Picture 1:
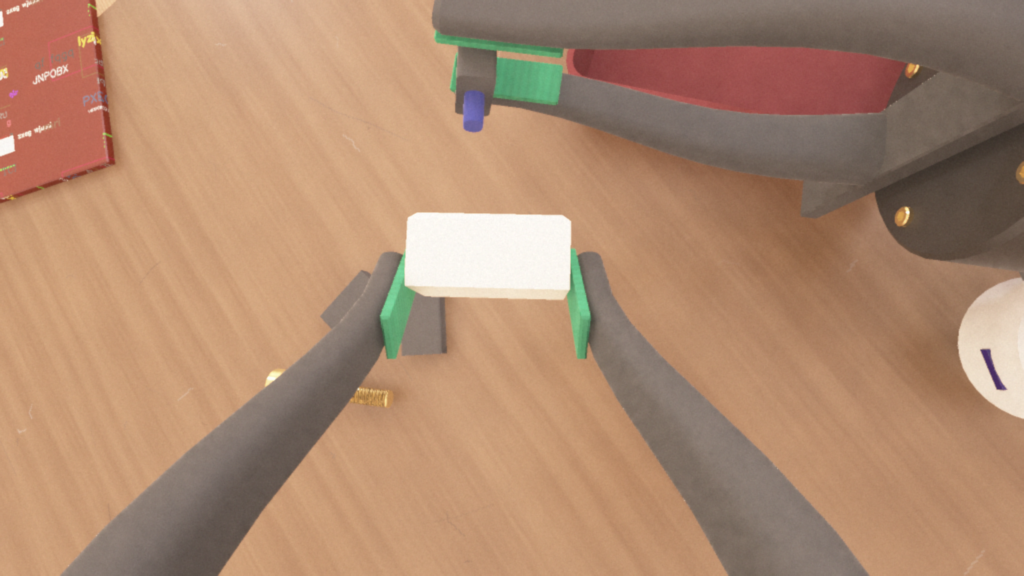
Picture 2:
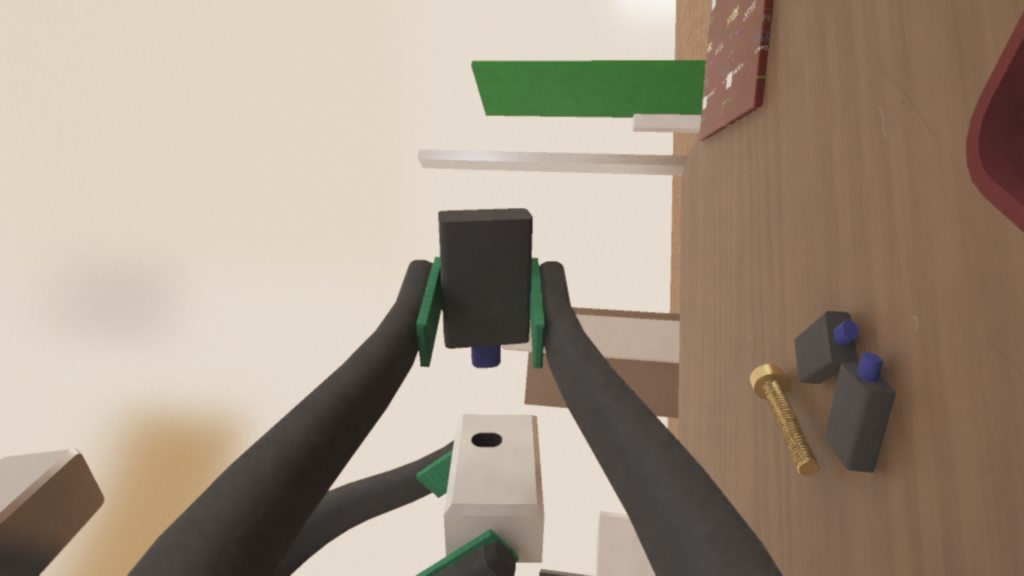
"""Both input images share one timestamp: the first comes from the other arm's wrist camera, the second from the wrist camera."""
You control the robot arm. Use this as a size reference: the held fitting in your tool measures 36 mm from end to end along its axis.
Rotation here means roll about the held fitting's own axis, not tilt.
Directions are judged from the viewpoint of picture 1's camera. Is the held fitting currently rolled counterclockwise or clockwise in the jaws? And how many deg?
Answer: Clockwise, 9.7 deg
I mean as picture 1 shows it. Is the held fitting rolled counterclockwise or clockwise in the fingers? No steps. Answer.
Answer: Clockwise
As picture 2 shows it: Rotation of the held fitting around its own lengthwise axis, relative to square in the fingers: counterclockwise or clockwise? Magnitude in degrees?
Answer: Counterclockwise, 9.7 deg
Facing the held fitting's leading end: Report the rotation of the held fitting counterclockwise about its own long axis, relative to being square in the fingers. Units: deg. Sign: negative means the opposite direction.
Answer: -9.7
